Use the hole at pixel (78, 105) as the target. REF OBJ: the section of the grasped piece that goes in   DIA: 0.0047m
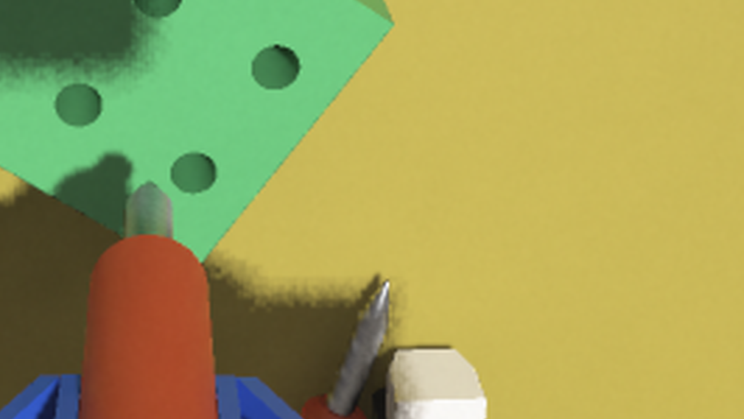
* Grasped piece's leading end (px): (149, 183)
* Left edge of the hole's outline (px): (54, 105)
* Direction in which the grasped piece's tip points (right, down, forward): [0.04, -0.41, 0.91]
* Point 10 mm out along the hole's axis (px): (77, 144)
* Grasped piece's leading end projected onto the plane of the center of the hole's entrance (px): (143, 85)
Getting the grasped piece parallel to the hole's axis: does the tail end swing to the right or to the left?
Right
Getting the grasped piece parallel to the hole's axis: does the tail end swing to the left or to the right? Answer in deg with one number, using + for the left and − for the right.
-2
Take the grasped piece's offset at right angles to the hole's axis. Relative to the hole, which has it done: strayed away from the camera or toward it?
toward
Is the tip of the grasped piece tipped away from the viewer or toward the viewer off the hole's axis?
Away
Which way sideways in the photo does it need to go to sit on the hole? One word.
left
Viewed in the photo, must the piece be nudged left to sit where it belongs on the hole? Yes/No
Yes
